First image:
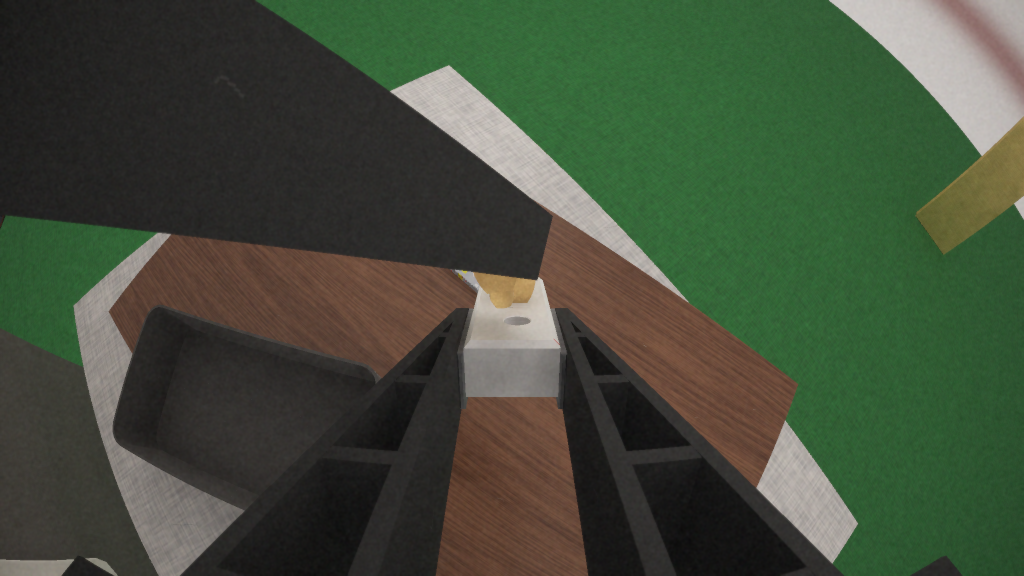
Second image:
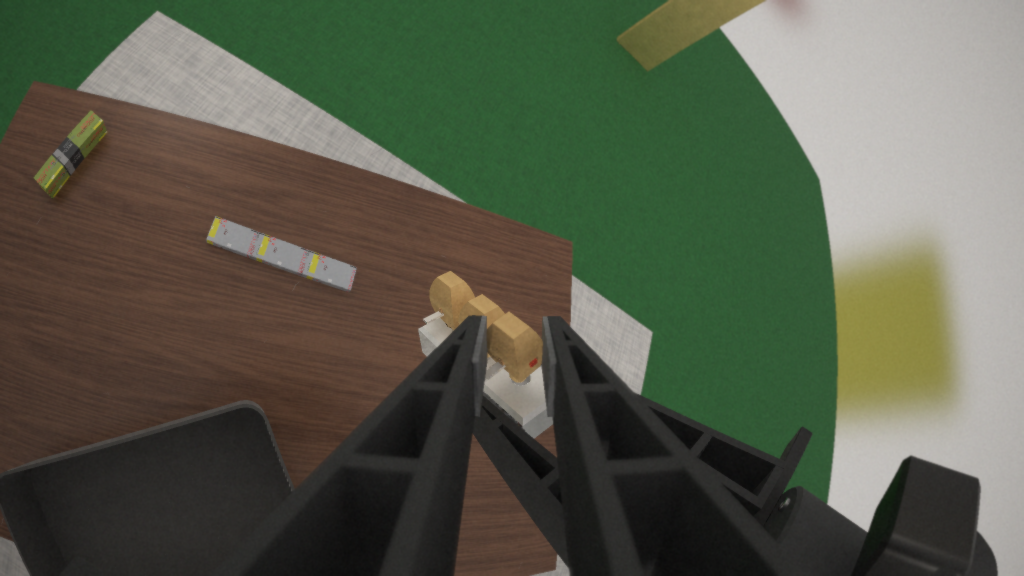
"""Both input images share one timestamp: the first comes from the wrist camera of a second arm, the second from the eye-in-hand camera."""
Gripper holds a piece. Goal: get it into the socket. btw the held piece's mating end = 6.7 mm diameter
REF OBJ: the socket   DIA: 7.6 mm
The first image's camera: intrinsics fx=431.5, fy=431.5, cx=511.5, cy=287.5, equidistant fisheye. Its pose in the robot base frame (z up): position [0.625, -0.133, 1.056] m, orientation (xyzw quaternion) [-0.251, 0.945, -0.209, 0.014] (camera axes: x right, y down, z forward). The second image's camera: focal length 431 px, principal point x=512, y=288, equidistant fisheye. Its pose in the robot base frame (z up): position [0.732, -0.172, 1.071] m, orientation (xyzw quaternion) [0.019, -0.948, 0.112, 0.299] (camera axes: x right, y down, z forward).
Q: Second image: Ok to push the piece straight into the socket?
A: No. Swing the piece's rear end 6 deg right and 6 deg away from the camera, pivoting on its leading end. Move the piece 0.5 mm right and 5.1 mm away from the camera. Then guide it straight in.
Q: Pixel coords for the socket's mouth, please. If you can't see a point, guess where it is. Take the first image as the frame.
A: x=517, y=320
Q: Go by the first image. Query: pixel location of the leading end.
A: x=503, y=305
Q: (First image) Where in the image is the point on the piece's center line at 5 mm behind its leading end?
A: x=500, y=288
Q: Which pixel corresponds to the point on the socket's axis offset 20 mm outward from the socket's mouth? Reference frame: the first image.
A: x=517, y=251
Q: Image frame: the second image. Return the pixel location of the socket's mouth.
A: x=520, y=377
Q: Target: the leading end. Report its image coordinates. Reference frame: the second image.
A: x=519, y=377
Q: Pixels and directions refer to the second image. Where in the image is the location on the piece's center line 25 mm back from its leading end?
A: x=512, y=332
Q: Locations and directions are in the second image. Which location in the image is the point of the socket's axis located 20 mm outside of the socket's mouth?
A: x=521, y=338
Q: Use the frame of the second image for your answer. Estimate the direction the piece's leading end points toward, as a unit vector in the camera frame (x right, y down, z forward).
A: [0.10, 0.73, 0.68]
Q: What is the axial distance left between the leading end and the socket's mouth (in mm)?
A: 5.5 mm
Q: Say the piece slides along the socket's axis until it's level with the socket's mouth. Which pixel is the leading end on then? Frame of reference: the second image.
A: x=518, y=387
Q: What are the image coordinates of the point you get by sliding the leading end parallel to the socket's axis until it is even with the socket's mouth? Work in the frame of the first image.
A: x=503, y=324
